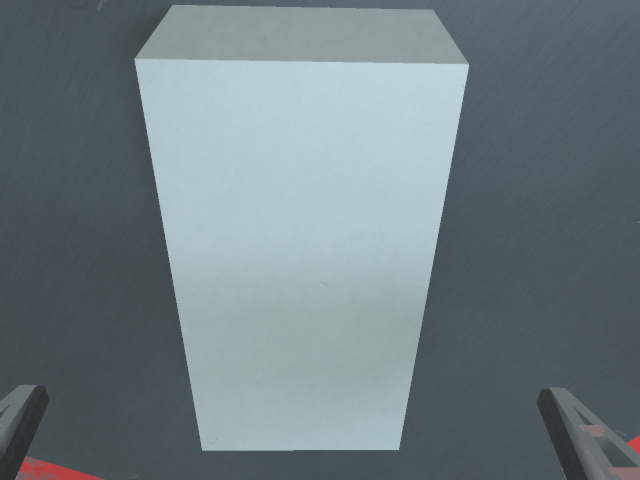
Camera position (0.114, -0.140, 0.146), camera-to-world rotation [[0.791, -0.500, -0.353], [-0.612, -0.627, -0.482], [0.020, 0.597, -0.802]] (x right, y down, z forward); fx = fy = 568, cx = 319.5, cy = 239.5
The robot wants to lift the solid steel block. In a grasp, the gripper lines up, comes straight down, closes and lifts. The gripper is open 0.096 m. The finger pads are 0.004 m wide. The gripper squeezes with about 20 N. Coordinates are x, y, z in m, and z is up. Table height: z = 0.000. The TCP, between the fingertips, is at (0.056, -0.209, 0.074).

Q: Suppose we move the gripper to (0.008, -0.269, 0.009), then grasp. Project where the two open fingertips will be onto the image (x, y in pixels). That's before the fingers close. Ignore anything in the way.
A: (166, 381) and (427, 383)

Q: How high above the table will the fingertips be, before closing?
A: 0.009 m

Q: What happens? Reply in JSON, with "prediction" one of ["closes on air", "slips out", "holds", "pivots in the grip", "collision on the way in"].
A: {"prediction": "slips out"}

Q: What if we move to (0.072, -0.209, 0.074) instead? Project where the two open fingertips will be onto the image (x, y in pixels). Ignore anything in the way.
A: (101, 357) and (615, 361)

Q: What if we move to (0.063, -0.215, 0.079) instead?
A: (84, 413) and (589, 414)

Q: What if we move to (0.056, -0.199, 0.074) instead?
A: (0, 365) and (513, 368)

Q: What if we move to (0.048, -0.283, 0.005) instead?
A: (276, 347) and (539, 349)

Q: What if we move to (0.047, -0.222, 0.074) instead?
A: (70, 441) and (521, 442)

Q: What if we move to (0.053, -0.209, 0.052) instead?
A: (73, 319) and (492, 324)
